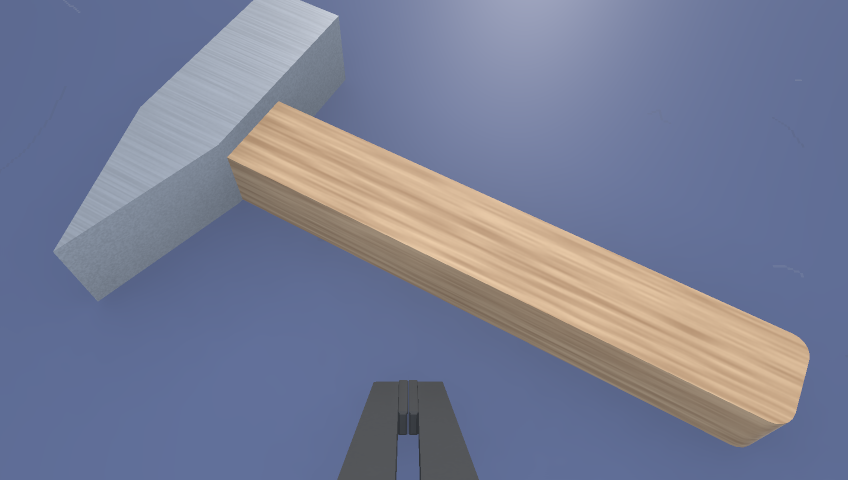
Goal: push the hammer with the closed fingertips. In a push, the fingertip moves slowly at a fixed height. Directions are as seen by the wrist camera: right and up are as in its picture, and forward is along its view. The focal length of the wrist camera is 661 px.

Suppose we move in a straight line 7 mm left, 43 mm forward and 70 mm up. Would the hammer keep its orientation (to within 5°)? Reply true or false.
false

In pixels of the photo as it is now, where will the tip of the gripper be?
(389, 128)

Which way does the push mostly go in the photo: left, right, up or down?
up

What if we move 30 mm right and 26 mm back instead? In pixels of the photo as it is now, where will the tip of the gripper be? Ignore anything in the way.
(551, 419)

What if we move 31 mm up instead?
(408, 262)

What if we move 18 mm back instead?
(406, 409)

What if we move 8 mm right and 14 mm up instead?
(439, 334)

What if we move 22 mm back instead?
(405, 413)

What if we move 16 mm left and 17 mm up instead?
(340, 320)
